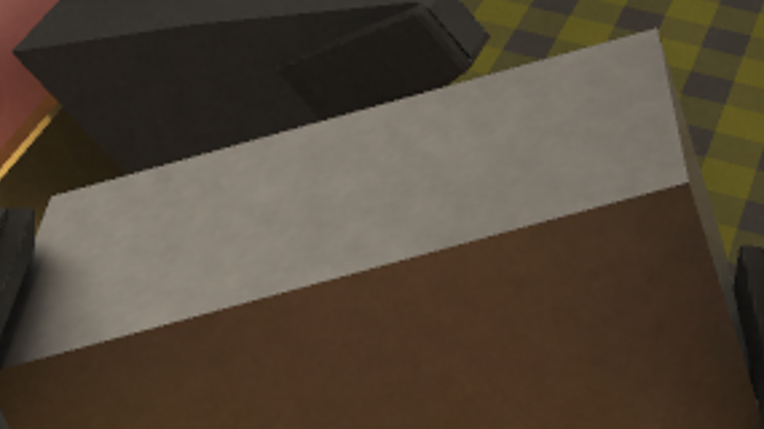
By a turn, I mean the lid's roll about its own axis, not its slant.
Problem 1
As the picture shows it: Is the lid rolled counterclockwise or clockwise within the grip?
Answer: counterclockwise
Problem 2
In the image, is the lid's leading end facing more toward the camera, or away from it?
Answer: away
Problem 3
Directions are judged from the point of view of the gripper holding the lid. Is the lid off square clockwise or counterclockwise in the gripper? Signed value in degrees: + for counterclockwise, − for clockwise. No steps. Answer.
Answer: +21
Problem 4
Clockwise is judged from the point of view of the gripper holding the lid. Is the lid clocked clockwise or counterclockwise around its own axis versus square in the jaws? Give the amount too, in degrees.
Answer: 21° counterclockwise
